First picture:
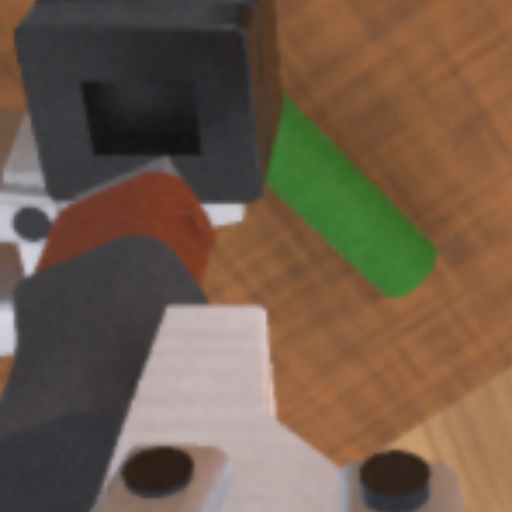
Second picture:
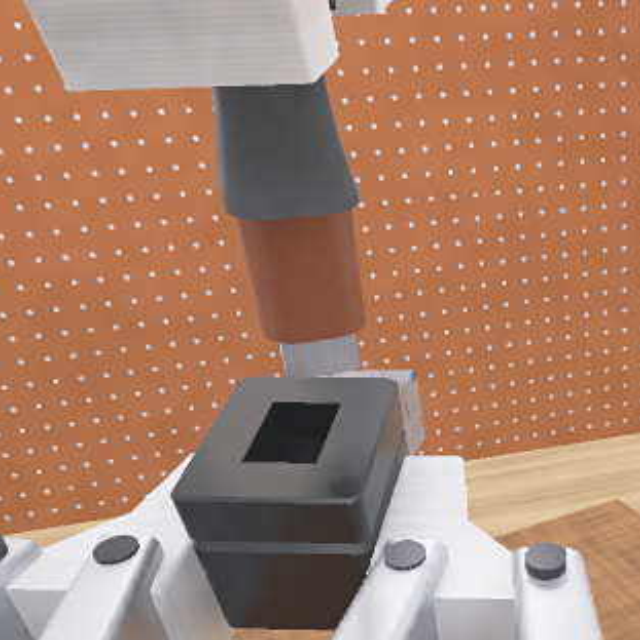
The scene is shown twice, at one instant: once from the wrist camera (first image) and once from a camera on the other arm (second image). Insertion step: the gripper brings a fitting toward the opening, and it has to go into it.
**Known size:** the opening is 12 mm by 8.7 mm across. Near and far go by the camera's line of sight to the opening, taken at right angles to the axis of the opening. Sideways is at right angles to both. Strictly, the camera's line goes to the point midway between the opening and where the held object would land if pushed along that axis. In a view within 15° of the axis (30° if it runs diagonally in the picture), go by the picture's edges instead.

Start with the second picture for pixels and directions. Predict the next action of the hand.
Tilt the fitting's rear end 3° left, pivoting on its tip. Twist it 24° clockwise, as seen from its rear end. Move the fitting 4.6 mm left. Then guide it straight in.
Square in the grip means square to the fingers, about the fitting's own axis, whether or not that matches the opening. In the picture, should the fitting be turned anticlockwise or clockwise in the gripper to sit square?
clockwise
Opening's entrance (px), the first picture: (142, 119)
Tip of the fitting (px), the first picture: (142, 201)
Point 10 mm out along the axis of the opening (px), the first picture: (123, 163)
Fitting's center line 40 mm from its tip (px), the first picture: (60, 470)
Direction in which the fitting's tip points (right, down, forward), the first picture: [-0.01, -0.63, 0.78]
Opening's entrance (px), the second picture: (293, 431)
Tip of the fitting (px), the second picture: (316, 352)
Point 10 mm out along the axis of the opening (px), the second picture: (273, 358)
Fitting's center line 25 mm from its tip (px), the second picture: (272, 108)
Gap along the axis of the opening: 10.0 mm
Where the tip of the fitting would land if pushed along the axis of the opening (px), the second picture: (333, 425)
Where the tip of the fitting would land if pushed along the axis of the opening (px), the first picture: (160, 156)
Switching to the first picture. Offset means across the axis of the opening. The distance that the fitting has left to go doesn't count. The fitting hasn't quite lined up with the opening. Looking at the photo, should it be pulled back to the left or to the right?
It should be pulled back to the left.
